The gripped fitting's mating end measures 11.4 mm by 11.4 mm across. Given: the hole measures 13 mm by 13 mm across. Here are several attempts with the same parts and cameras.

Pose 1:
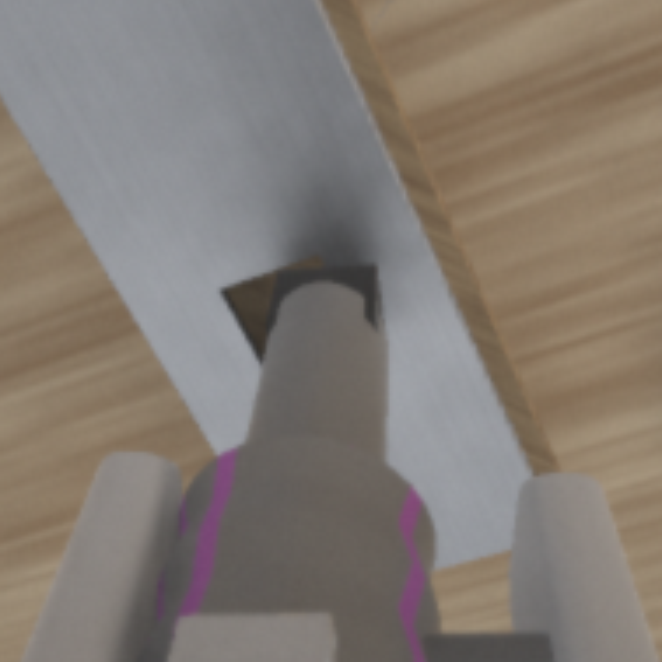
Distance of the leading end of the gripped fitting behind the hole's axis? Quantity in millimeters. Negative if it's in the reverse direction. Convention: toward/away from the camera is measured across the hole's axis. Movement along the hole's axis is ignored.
-3

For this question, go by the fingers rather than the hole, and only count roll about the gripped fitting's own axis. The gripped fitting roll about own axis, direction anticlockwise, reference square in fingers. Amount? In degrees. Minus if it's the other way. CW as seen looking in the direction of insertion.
9

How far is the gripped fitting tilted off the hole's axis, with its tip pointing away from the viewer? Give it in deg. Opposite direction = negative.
-1
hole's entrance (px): [291, 315]
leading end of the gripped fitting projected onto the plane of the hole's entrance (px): [334, 301]

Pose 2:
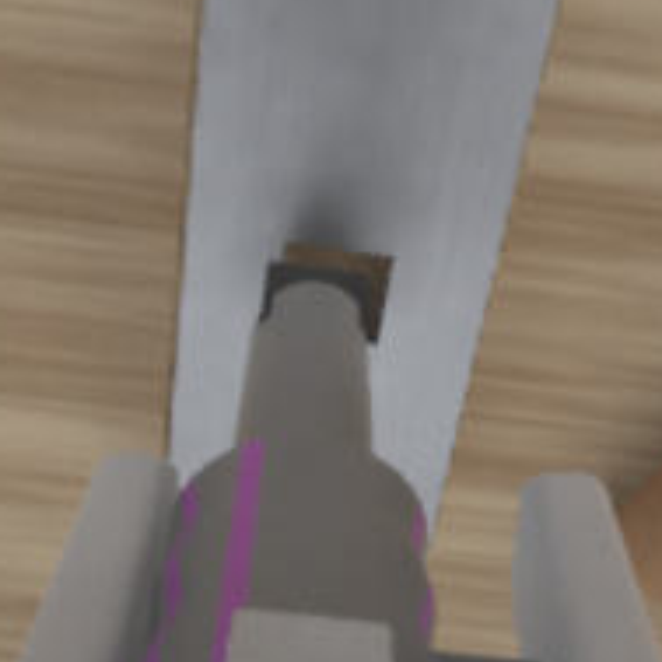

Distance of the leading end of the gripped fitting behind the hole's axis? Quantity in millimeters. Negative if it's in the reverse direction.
0

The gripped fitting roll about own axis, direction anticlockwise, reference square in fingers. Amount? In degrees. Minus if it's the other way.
-8

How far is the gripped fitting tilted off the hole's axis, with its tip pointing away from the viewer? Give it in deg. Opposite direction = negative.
0
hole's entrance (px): [331, 295]
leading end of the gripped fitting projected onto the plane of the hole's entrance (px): [312, 292]

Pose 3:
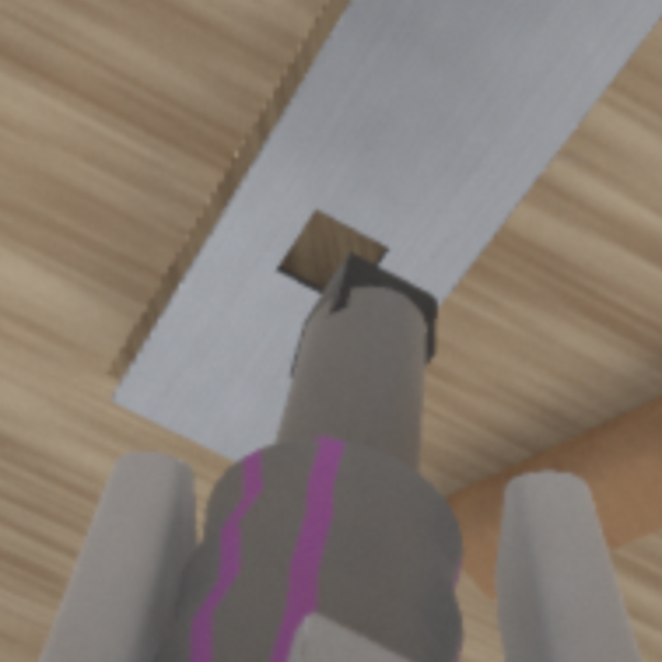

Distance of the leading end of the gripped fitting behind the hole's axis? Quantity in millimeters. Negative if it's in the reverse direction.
-12

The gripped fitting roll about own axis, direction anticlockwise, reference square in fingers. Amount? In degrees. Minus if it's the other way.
-26

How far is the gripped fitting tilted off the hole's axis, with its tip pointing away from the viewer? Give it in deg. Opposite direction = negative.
-1
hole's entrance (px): [332, 259]
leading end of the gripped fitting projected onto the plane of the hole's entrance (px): [376, 192]

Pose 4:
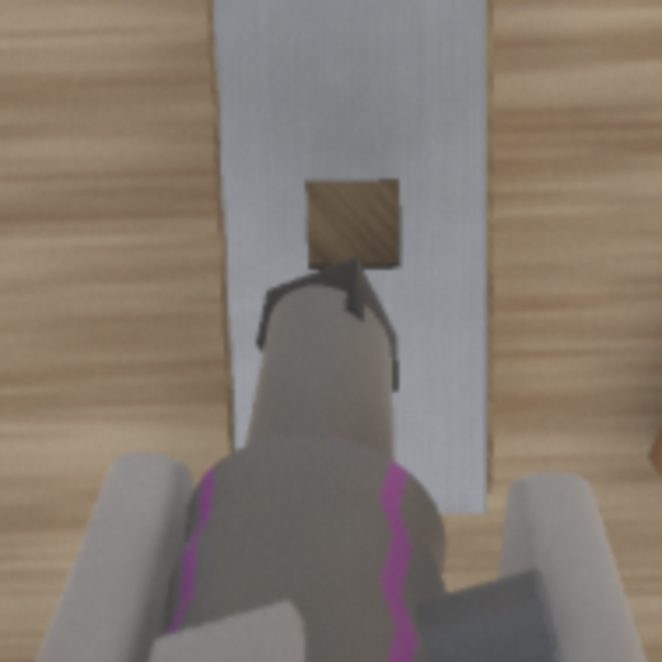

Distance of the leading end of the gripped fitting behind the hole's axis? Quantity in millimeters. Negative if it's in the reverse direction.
3

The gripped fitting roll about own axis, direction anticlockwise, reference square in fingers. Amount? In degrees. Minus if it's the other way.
26

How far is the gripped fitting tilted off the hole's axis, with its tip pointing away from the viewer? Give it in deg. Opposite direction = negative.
-11
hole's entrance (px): [353, 225]
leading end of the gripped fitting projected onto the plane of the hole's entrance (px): [335, 246]
